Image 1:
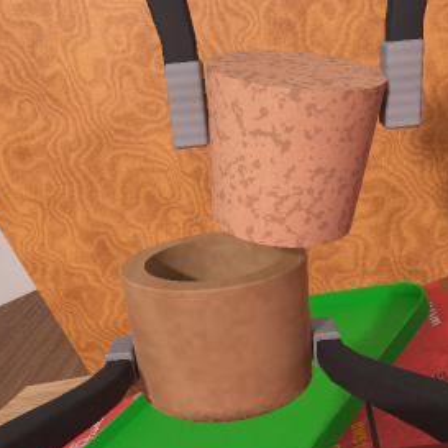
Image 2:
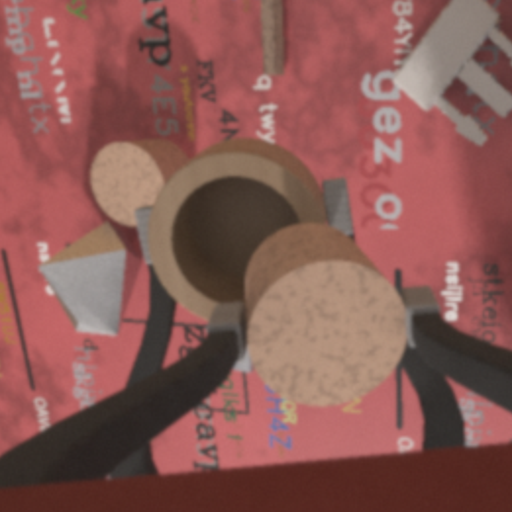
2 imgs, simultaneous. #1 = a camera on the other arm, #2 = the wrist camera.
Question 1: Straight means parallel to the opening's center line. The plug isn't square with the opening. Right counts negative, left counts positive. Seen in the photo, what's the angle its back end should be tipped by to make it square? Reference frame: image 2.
9°
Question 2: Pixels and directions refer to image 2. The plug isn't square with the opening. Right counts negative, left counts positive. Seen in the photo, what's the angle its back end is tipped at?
-9°
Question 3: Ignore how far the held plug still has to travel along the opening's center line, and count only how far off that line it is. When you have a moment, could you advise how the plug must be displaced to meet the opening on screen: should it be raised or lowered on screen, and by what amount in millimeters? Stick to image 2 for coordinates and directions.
Raised, 7.4 mm
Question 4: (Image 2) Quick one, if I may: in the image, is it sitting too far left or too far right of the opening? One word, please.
right
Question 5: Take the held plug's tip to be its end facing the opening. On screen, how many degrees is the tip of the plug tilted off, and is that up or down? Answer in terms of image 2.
7°, up
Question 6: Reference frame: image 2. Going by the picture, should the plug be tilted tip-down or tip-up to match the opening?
tip-down
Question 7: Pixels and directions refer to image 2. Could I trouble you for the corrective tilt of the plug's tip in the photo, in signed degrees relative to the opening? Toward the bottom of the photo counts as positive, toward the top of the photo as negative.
+7°
